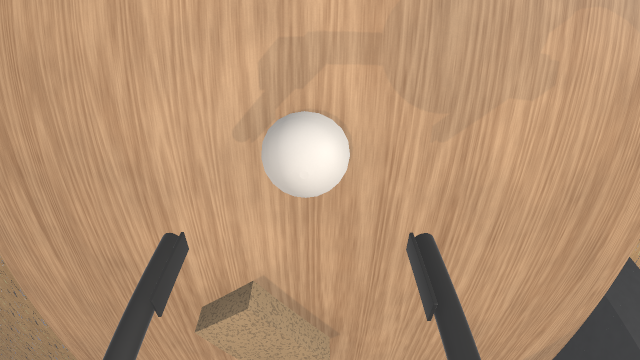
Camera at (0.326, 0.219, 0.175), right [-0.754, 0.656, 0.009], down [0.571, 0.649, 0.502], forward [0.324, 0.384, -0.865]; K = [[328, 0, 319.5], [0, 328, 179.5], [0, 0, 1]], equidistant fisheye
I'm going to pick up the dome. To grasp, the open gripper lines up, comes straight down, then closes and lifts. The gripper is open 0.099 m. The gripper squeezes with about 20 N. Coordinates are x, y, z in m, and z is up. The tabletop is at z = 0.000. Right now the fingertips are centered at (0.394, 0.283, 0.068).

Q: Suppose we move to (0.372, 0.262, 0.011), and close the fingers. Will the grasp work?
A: No.
